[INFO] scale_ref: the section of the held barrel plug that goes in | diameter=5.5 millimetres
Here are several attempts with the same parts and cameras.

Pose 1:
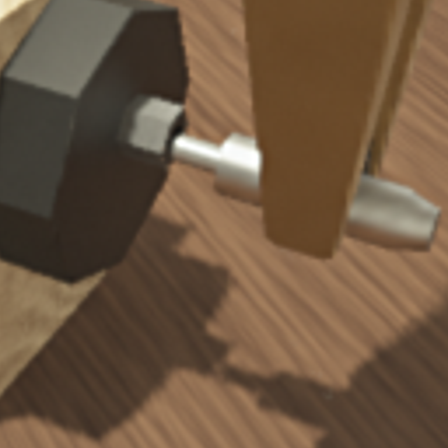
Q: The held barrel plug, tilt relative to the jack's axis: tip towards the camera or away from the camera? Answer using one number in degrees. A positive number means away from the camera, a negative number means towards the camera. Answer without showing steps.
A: -2

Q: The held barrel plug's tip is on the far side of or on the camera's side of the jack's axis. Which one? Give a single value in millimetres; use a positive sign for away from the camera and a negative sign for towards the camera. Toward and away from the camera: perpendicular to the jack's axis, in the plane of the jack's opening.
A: -2.5

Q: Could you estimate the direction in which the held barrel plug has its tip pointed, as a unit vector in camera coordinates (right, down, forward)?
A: [-0.92, -0.26, 0.31]

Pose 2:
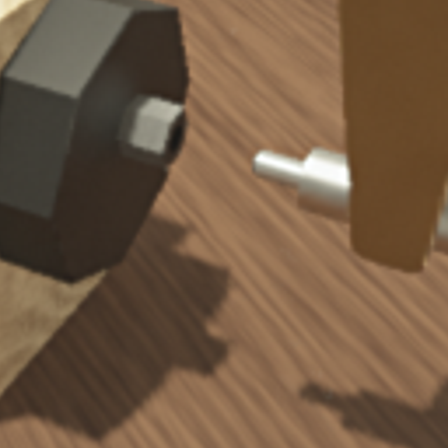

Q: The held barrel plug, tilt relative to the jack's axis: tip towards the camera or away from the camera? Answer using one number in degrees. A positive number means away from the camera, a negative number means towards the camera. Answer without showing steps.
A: 0

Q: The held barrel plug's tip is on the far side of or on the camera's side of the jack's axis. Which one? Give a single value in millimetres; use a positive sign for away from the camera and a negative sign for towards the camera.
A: 0.0

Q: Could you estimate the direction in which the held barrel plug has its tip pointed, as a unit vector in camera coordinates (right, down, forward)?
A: [-0.91, -0.23, 0.34]

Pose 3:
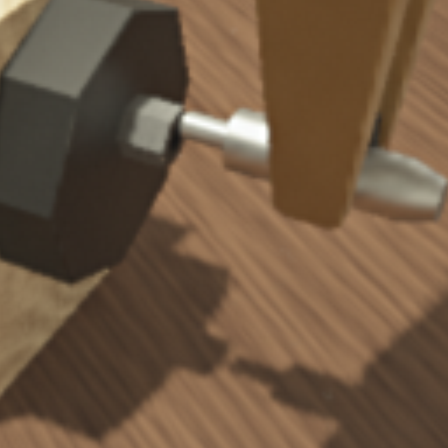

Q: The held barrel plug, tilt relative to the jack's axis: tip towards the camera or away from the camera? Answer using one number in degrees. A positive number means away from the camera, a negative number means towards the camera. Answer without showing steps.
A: 0

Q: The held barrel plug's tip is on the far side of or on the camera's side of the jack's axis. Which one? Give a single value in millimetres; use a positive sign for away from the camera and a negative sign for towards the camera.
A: -2.6

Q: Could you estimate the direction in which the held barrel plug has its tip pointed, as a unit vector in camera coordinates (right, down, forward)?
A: [-0.91, -0.23, 0.34]

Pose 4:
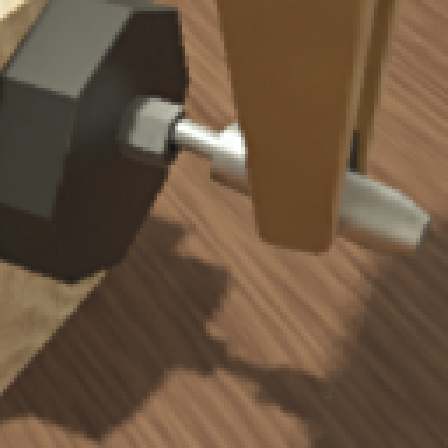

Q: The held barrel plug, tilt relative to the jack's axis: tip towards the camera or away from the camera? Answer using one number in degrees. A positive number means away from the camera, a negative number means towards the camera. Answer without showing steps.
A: +1

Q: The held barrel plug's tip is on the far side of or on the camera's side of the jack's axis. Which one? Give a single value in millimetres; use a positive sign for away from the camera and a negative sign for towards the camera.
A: -1.2

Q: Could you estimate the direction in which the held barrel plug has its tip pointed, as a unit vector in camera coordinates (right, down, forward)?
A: [-0.87, -0.33, 0.37]

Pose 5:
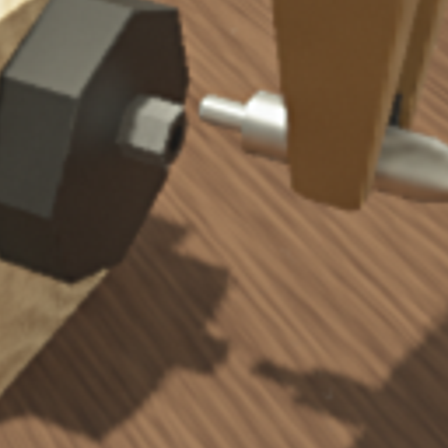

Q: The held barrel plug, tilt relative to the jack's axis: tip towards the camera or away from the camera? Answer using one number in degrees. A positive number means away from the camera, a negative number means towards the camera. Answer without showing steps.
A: +2

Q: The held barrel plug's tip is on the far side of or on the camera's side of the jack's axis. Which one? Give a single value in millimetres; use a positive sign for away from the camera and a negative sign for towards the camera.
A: -4.5

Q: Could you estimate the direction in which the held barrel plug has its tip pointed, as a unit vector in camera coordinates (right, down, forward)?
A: [-0.90, -0.22, 0.38]

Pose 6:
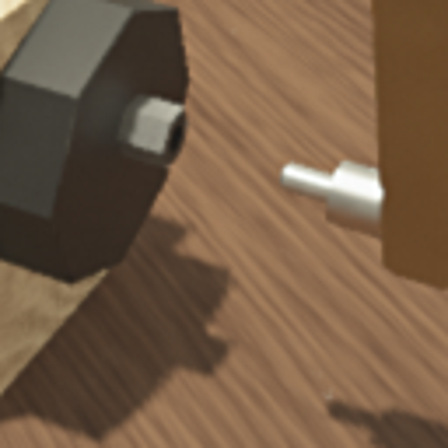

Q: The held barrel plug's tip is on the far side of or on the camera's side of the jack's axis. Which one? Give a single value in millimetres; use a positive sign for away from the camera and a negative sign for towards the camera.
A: -2.2

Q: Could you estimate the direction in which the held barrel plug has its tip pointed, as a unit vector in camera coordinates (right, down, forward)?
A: [-0.91, -0.23, 0.34]

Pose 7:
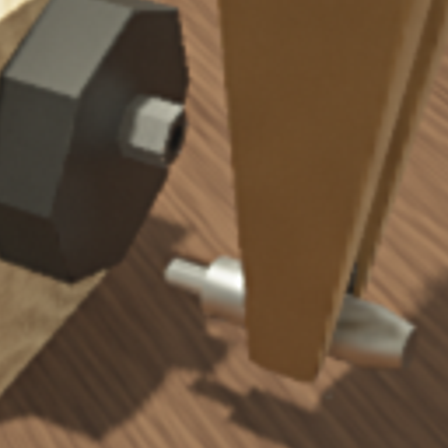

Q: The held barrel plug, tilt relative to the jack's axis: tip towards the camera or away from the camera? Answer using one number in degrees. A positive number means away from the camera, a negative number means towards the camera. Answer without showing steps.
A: +9

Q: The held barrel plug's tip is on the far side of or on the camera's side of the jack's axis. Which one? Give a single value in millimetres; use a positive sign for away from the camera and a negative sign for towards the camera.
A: +14.8

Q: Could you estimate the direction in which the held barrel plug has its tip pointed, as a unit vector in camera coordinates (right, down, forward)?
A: [-0.86, -0.18, 0.47]
